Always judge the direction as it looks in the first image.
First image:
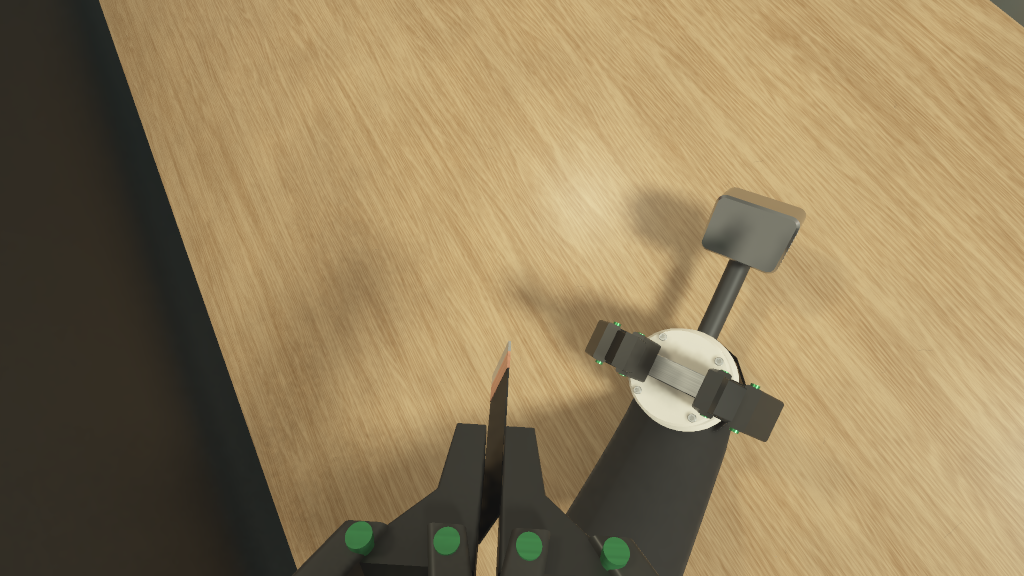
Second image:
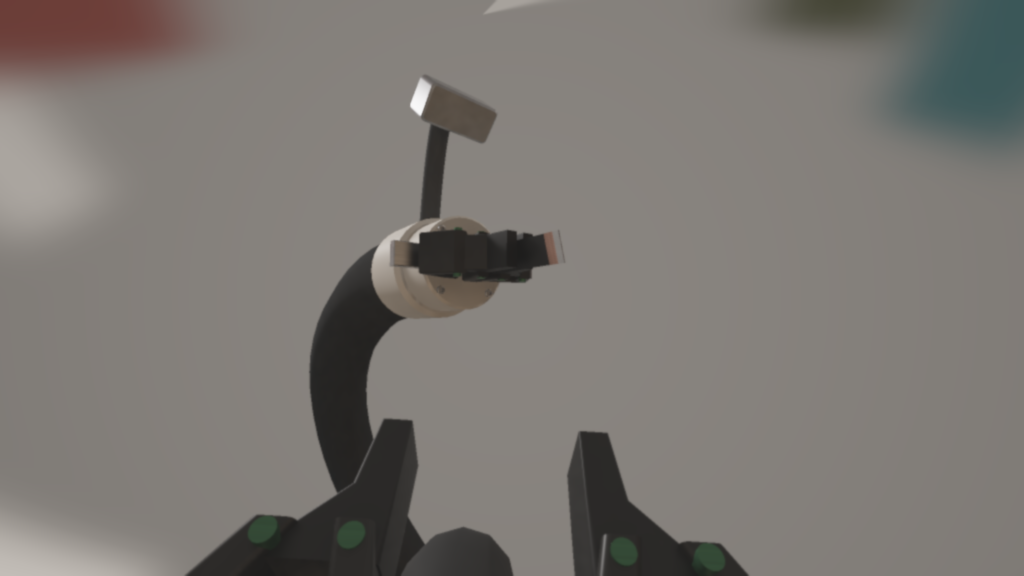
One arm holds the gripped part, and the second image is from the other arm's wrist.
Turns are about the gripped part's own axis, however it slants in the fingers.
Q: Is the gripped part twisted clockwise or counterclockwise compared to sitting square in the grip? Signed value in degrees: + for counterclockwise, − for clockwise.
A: -15
